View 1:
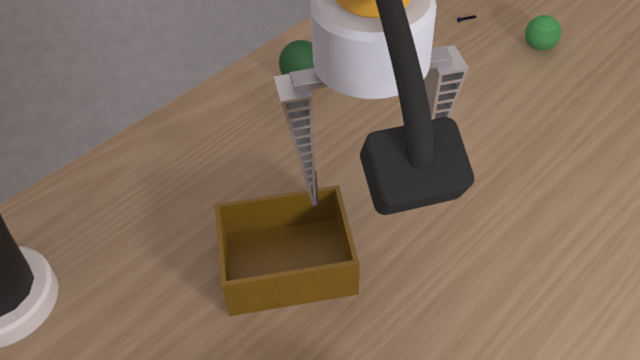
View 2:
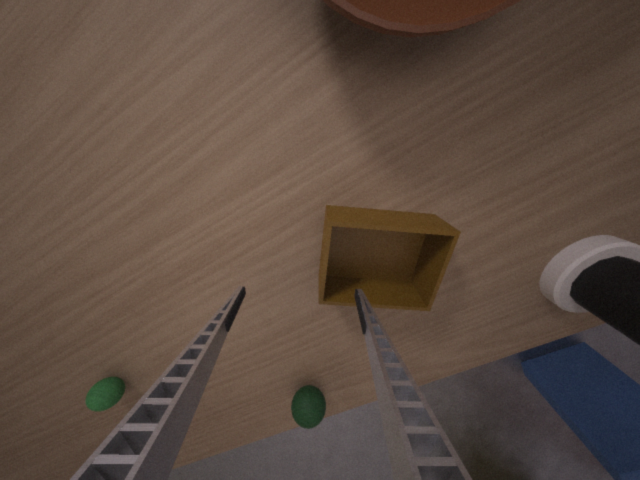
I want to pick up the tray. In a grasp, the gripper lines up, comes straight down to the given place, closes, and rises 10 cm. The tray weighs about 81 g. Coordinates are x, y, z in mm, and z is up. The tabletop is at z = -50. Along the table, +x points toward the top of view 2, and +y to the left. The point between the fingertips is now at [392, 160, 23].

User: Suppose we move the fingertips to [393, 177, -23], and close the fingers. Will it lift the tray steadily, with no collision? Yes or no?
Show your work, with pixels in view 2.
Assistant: Open fingertips: [242, 258] and [330, 260]
Their height above the table: 27 mm
Way in: clear.
The fingers overlap it by 18 mm from their tips.
Width at the pads: 3 mm
Once gripped, the pads press on it head-on.
Weight: about 81 g
Center of mass: [376, 255], 53 mm horizontally from the middle of where it's gripped
The pads can hold that.
Answer: Yes
